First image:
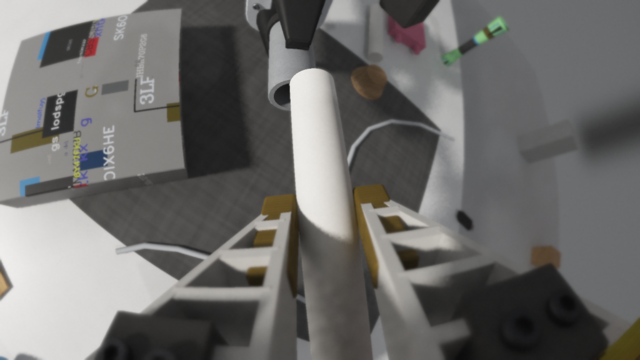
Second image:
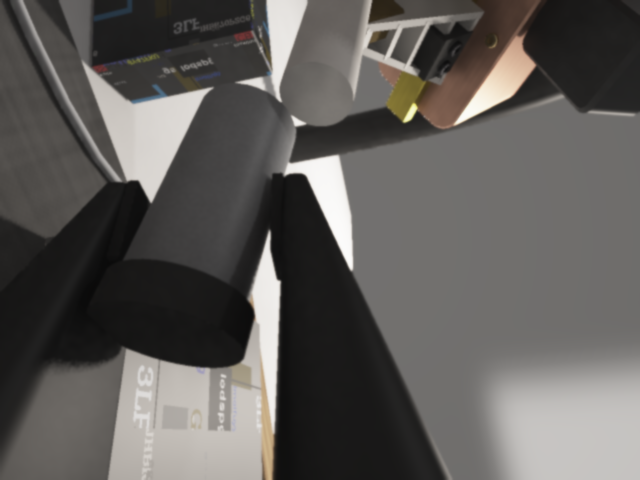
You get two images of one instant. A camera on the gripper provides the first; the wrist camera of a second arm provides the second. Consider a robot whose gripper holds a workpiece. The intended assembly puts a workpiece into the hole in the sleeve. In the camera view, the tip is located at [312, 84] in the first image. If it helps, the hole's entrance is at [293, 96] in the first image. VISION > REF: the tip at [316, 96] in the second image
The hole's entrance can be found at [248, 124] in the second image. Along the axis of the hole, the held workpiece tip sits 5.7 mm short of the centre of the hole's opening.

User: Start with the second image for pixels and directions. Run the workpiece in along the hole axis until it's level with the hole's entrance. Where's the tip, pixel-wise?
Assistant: [311, 113]

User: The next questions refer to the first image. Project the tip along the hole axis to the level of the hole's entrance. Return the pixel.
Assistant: [310, 73]

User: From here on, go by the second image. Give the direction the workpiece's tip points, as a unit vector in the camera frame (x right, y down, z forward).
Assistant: [-0.16, 0.81, -0.57]

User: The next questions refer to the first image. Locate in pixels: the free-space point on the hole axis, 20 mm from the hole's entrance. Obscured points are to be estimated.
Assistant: [296, 138]

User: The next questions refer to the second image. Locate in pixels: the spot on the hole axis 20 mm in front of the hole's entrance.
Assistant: [269, 68]

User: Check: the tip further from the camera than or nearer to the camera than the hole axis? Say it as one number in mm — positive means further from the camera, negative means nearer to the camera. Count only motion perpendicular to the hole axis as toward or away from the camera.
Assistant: -8

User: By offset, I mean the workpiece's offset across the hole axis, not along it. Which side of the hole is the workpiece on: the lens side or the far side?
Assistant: the lens side

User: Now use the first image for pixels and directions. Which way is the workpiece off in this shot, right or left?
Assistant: It's off to the right.
